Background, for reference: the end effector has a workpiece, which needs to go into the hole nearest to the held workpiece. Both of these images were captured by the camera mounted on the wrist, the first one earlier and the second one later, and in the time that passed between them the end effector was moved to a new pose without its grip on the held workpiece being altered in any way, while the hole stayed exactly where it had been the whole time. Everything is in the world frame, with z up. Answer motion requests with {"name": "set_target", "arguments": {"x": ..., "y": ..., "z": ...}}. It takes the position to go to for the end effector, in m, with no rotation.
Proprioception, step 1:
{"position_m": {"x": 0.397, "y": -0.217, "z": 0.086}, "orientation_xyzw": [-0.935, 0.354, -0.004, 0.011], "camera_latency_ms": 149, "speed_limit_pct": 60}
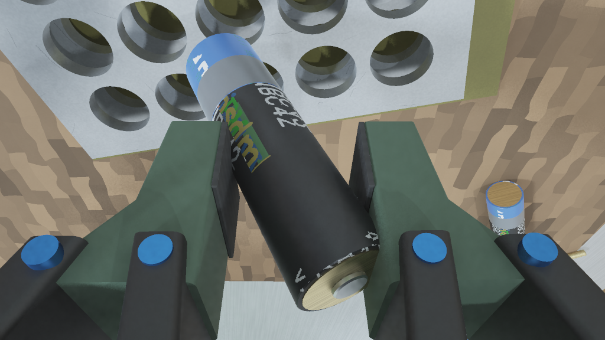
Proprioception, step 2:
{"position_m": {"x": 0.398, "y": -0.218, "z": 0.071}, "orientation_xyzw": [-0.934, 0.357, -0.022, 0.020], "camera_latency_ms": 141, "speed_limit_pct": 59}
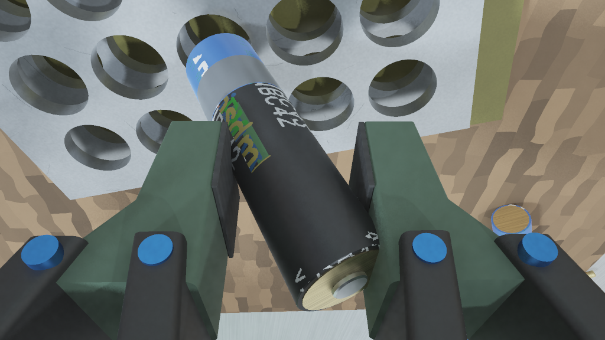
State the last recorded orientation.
[-0.934, 0.357, -0.022, 0.020]

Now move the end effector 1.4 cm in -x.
{"name": "set_target", "arguments": {"x": 0.384, "y": -0.218, "z": 0.071}}
